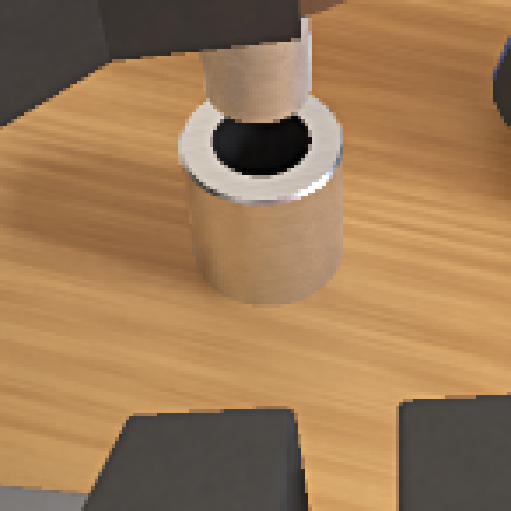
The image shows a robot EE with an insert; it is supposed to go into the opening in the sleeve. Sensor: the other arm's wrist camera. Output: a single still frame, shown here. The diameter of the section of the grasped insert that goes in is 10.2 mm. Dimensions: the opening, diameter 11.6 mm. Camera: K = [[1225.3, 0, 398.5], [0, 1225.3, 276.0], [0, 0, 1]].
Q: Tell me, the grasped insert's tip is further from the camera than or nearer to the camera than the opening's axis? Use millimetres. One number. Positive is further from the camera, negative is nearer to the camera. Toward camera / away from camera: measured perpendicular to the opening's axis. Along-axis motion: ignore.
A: -14.2
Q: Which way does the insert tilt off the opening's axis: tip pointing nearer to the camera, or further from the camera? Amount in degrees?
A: nearer, 2.7°
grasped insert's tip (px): [258, 88]
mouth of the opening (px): [261, 139]
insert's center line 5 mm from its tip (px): [256, 47]
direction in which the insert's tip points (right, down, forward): [-0.04, 0.63, 0.77]
